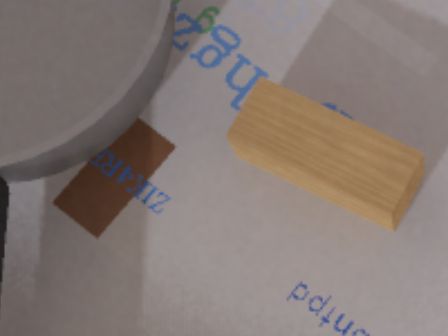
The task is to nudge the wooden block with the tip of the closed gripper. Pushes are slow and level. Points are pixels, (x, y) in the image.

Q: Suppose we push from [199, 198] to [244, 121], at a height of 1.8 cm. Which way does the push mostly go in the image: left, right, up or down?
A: up

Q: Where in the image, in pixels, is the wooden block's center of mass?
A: [327, 154]

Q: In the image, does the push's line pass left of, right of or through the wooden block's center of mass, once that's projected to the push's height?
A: Left of it

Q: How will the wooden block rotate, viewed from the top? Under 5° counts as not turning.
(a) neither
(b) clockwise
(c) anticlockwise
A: b
